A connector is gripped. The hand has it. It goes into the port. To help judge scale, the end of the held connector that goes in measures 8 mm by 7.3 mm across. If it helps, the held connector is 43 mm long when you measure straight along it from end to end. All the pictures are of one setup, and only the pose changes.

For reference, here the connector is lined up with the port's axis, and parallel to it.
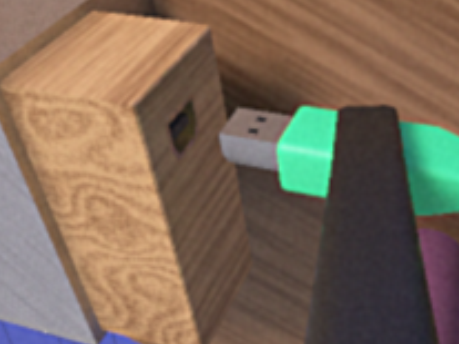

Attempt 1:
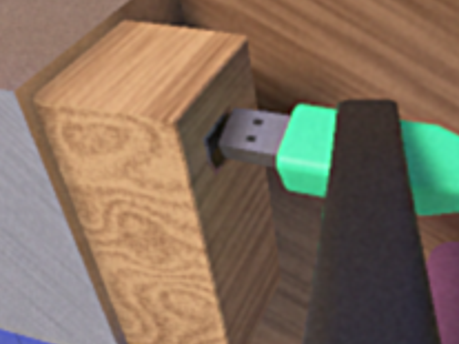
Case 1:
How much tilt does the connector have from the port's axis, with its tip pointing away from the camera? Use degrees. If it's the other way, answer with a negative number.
0.0
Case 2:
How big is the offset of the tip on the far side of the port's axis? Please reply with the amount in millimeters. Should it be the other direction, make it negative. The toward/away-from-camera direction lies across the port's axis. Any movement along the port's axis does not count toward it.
1.7
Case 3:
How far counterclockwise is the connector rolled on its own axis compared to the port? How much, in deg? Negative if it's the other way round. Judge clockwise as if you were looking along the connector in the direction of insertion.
20.2

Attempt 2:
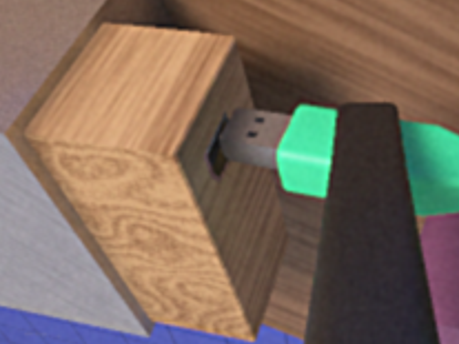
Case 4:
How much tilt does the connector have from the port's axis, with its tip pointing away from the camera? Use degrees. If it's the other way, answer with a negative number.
2.6
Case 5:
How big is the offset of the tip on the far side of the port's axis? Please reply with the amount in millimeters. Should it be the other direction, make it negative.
2.7
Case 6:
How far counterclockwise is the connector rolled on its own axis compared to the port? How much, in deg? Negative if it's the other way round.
-1.9

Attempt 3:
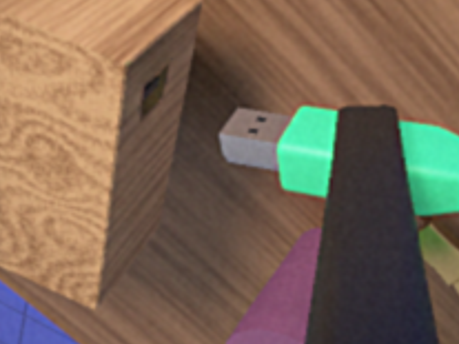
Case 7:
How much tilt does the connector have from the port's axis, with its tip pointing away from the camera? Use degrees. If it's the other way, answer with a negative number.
14.2
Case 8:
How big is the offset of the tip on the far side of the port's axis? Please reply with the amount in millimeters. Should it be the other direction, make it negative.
-0.7
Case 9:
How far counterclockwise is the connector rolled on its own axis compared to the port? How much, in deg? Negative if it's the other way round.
3.3

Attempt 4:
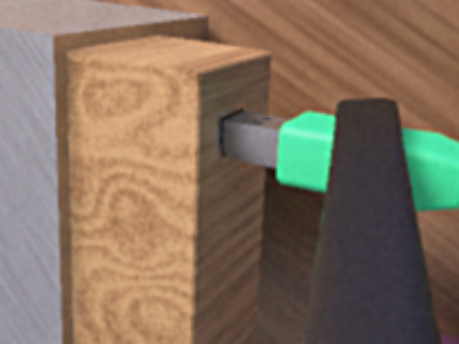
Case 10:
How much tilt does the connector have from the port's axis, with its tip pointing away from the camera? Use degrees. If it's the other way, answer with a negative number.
0.0
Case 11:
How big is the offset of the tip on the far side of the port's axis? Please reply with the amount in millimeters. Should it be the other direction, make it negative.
0.2
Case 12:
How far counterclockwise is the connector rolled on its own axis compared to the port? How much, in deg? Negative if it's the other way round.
0.0

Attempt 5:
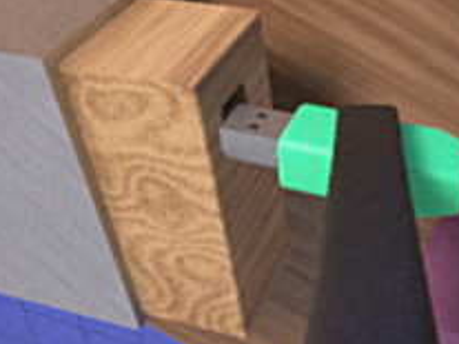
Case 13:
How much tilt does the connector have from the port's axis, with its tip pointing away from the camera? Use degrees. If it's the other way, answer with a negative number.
-1.6
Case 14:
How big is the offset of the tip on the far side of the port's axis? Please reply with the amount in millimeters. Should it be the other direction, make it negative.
-4.7
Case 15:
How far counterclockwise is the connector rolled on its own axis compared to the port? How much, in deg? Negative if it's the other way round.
-2.0

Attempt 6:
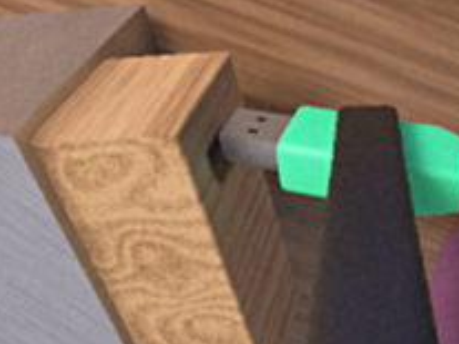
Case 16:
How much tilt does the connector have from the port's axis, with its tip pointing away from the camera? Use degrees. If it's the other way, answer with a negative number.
1.8
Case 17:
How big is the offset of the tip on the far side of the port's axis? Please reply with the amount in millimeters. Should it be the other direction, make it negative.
0.1
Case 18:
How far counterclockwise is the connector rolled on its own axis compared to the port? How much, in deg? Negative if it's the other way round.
1.5

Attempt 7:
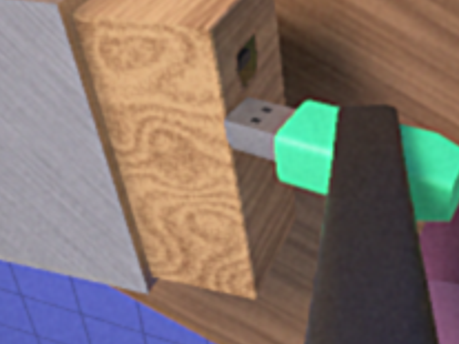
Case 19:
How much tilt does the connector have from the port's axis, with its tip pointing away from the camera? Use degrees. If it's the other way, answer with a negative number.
7.1
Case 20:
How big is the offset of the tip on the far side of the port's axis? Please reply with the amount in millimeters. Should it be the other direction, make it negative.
-2.8
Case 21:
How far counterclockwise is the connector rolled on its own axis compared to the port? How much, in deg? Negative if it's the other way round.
0.8
